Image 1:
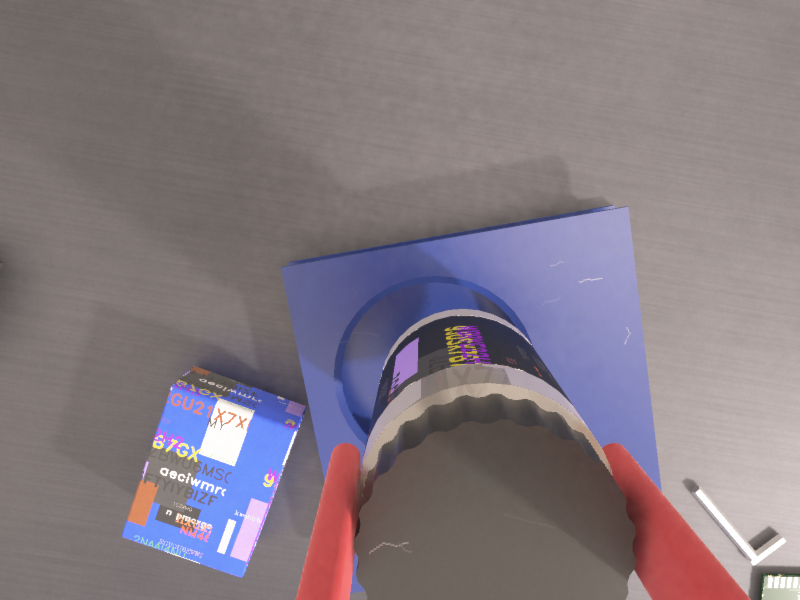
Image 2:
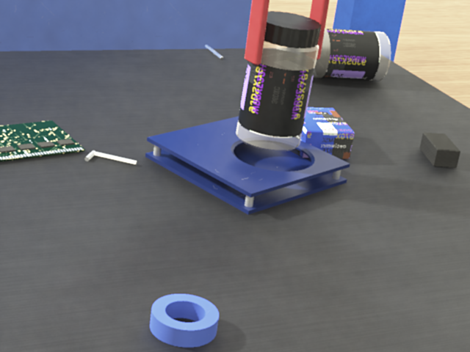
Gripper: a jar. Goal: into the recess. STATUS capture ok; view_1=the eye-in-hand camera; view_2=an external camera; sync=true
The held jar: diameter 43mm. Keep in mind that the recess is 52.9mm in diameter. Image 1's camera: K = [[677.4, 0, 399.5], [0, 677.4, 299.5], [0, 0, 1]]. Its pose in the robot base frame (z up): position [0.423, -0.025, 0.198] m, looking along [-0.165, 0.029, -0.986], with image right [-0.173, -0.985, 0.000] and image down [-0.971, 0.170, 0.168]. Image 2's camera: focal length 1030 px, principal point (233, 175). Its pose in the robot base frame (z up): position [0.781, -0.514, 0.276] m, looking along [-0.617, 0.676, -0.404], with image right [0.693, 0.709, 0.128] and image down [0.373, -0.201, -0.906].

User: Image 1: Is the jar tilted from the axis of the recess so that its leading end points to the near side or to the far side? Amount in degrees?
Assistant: far side, 1°

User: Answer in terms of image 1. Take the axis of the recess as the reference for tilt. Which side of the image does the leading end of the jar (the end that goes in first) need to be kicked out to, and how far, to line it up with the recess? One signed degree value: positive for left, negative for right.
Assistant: 2°

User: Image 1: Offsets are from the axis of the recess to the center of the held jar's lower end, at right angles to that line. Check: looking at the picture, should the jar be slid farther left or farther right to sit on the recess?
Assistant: Farther left

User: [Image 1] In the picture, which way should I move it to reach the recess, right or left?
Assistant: left
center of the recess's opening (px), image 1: (435, 376)
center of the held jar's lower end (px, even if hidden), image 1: (461, 387)
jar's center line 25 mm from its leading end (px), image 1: (467, 419)
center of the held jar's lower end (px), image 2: (267, 140)
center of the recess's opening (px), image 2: (272, 153)
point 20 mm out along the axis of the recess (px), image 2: (277, 126)
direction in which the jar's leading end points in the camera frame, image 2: [-0.16, 0.91, 0.39]
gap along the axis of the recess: 10.8 mm
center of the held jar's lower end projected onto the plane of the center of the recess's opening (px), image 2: (265, 155)
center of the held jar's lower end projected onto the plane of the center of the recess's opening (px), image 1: (458, 376)
